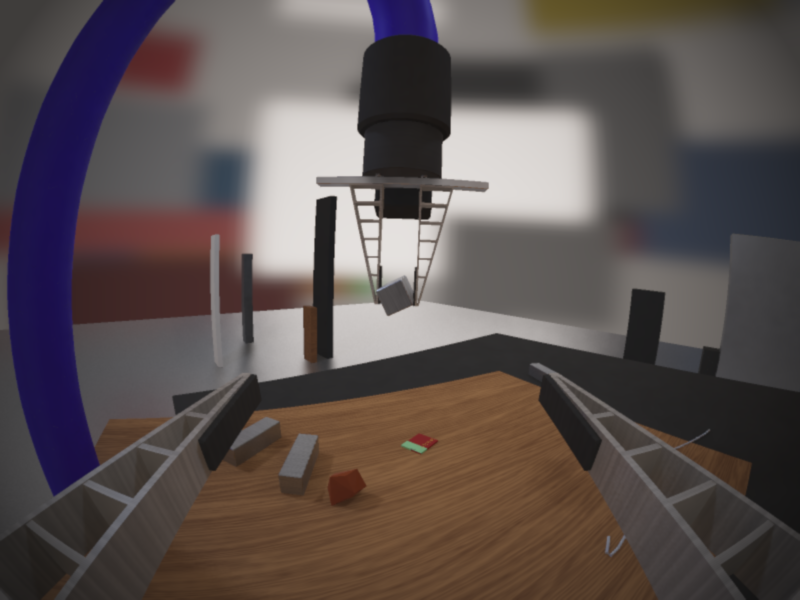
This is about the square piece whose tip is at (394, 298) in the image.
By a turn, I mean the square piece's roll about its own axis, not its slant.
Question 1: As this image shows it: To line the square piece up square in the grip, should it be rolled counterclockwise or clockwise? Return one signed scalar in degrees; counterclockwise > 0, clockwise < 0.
-27.0
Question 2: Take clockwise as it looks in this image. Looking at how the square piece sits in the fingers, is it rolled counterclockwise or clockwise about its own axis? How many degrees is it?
Counterclockwise, 27.0 deg
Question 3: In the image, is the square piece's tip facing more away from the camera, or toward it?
Toward
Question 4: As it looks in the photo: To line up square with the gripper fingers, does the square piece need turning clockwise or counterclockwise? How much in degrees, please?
Clockwise, 27.0 deg
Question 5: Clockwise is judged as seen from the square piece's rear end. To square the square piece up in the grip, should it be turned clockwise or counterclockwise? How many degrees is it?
Counterclockwise, 27.0 deg
